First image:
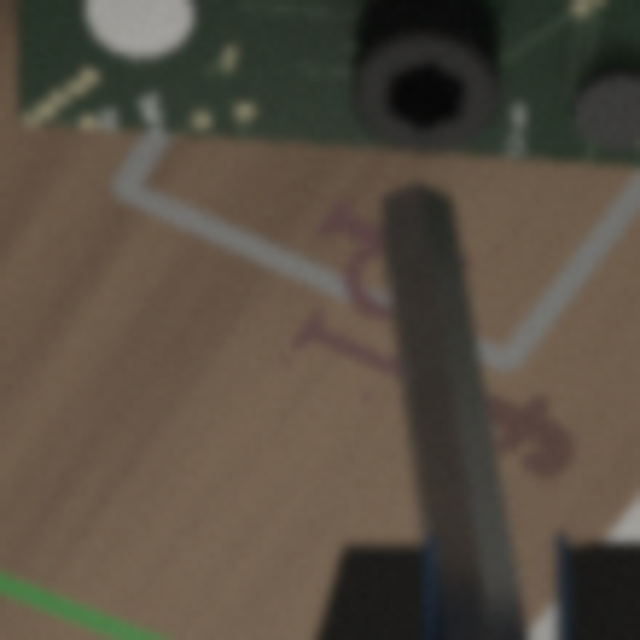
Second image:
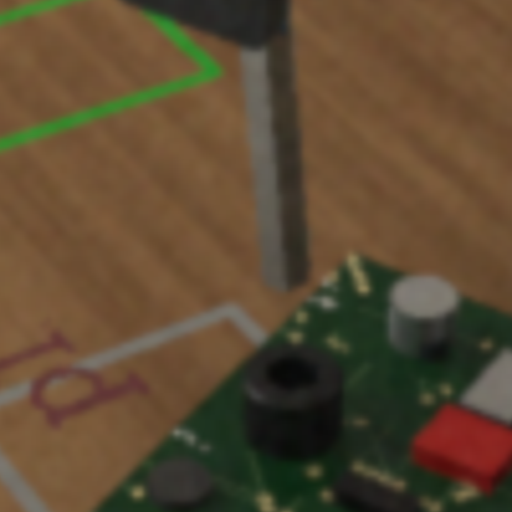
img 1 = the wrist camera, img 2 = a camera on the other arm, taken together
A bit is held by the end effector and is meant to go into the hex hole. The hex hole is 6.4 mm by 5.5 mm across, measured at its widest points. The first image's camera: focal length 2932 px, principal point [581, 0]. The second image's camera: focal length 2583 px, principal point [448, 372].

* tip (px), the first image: [415, 210]
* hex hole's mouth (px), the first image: [425, 96]
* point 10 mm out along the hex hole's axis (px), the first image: [423, 177]
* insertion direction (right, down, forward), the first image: [-0.03, -0.54, 0.84]
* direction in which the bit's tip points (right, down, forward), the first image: [-0.14, -0.55, 0.82]
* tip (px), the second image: [287, 276]
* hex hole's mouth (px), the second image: [292, 373]
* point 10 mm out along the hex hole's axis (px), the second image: [293, 300]
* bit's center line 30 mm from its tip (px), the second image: [268, 51]
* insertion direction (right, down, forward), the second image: [-0.05, 0.76, 0.65]
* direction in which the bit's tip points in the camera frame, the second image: [0.02, 0.69, 0.72]
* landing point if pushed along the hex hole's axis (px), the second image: [286, 367]
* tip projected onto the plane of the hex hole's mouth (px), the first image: [418, 108]

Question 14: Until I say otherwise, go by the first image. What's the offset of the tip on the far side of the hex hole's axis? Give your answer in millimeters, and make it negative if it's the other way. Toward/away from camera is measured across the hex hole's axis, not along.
1.1

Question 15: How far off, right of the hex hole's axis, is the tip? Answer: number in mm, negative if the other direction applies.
-0.5

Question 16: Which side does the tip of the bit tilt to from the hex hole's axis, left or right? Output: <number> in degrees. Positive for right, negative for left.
-6.6
